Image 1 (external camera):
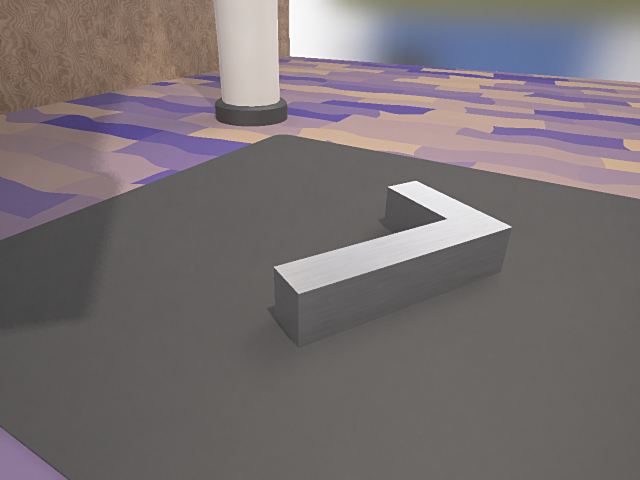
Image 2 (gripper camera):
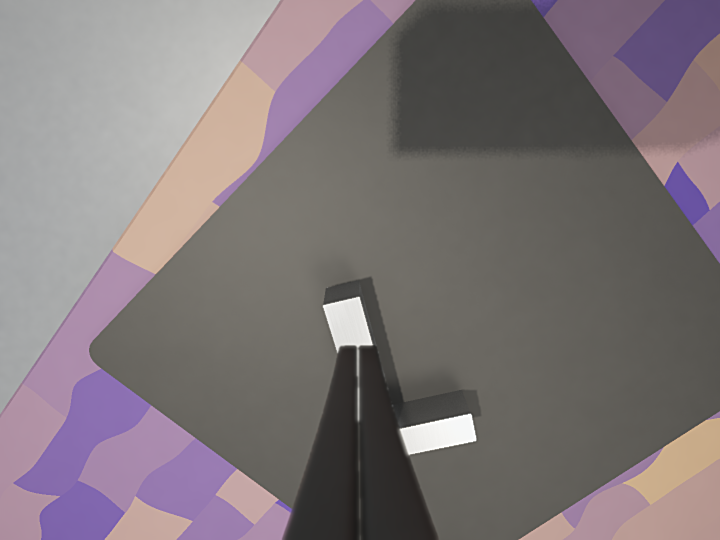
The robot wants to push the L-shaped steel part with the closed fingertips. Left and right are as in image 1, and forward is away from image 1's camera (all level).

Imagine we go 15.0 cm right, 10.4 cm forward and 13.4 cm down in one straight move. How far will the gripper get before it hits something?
All the way
